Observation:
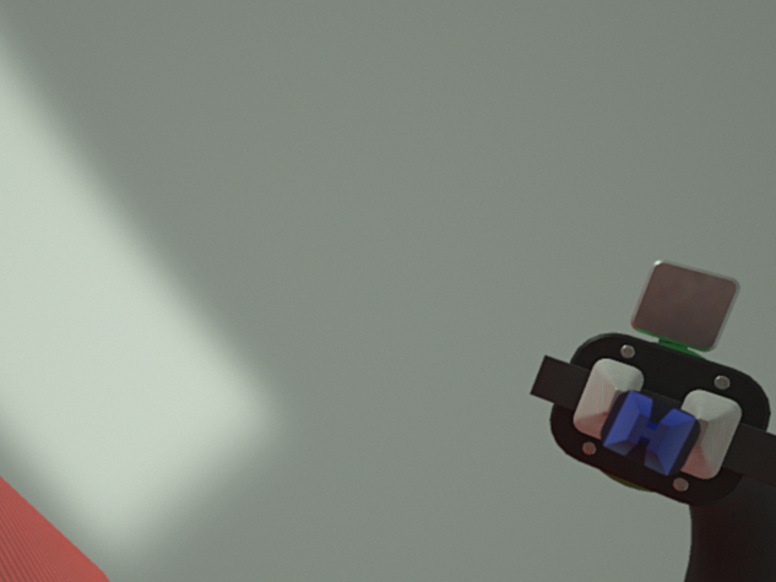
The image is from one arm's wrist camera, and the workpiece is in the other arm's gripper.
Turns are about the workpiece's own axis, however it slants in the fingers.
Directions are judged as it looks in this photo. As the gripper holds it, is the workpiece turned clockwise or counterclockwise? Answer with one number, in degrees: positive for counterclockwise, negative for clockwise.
-4
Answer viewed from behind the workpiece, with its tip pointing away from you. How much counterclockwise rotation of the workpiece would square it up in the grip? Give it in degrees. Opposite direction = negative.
-4
